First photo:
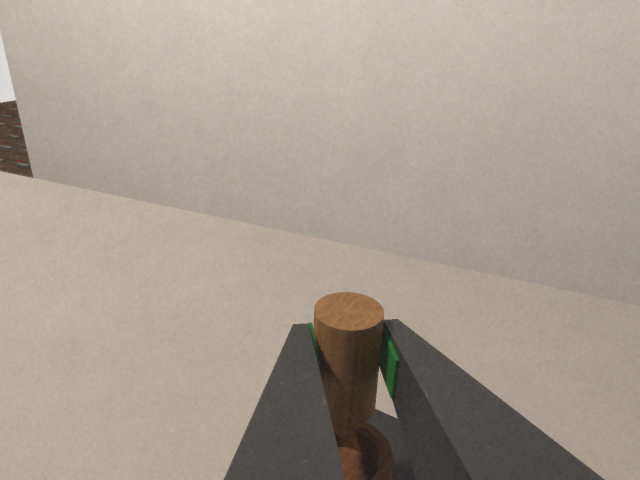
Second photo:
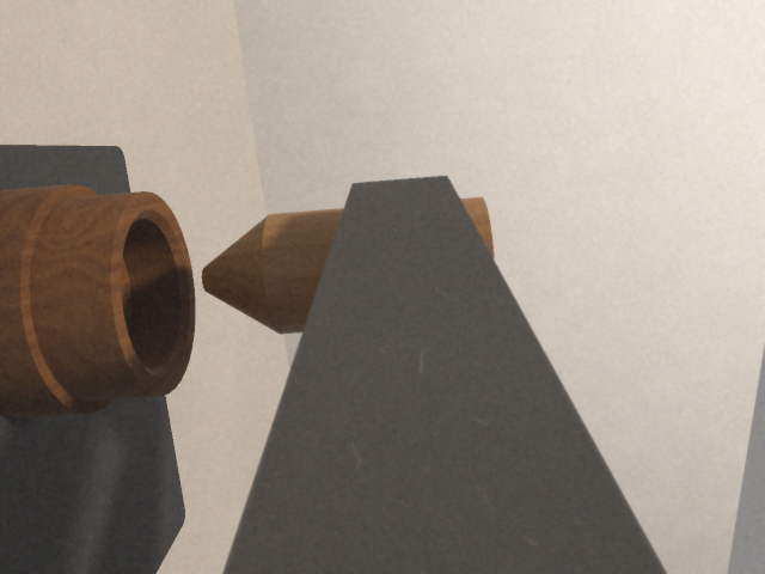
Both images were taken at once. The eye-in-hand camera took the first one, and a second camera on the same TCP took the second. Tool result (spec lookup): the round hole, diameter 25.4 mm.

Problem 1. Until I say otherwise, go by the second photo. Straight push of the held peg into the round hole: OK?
Yes. It's lined up and straight, so slide it straight in.
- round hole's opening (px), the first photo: (341, 453)
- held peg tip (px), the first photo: (341, 431)
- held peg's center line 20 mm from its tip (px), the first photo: (344, 383)
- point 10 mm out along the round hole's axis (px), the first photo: (343, 430)
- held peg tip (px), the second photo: (205, 279)
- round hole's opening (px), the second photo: (160, 293)
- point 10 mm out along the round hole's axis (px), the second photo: (218, 289)
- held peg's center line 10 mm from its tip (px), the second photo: (264, 275)
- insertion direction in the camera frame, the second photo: [-1.00, 0.07, 0.04]
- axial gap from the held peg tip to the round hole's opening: 7.4 mm
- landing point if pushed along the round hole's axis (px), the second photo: (162, 282)
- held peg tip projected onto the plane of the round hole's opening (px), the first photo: (340, 447)
